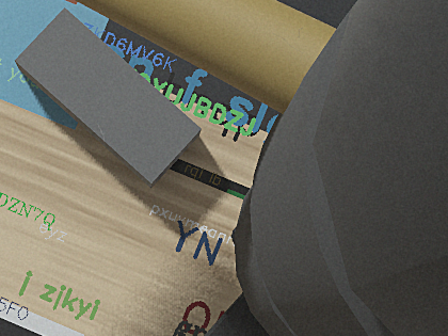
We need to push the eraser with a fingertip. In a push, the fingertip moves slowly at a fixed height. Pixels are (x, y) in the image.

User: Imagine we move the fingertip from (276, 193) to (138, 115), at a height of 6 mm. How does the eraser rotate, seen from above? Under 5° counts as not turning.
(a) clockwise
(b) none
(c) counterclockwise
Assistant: b
